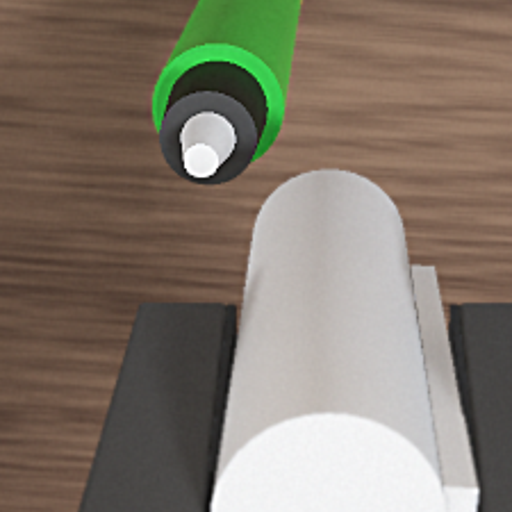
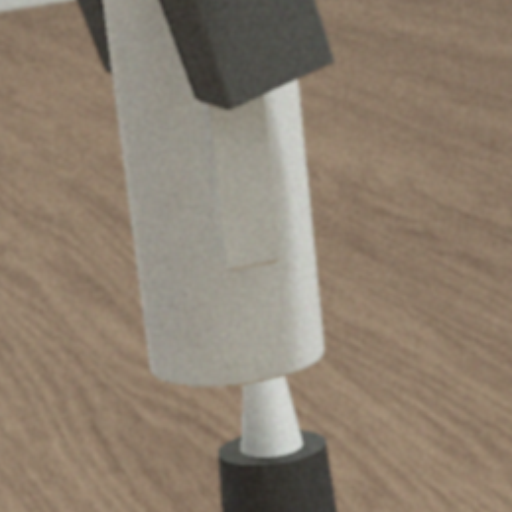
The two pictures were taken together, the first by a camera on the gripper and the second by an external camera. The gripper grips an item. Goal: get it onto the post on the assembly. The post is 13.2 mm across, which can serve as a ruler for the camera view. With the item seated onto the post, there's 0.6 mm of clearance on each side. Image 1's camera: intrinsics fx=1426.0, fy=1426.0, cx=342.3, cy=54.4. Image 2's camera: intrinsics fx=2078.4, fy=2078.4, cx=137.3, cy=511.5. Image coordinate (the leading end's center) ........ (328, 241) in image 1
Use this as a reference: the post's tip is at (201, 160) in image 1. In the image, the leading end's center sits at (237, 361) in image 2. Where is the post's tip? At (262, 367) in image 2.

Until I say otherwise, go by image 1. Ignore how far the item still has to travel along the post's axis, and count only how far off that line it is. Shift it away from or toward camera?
Toward
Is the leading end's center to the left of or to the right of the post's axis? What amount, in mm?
right, 15.8 mm
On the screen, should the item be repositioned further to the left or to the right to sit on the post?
It should be repositioned further to the left.
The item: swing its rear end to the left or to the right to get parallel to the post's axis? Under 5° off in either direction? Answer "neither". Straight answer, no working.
neither
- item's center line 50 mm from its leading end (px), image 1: (328, 466)
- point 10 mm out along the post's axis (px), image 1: (192, 188)
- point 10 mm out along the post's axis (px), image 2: (252, 275)
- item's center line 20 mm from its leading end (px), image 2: (214, 159)
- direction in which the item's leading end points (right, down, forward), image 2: [0.13, 0.93, 0.34]
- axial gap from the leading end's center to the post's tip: 5.6 mm
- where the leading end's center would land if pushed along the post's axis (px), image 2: (243, 415)
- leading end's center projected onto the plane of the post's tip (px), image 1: (329, 224)
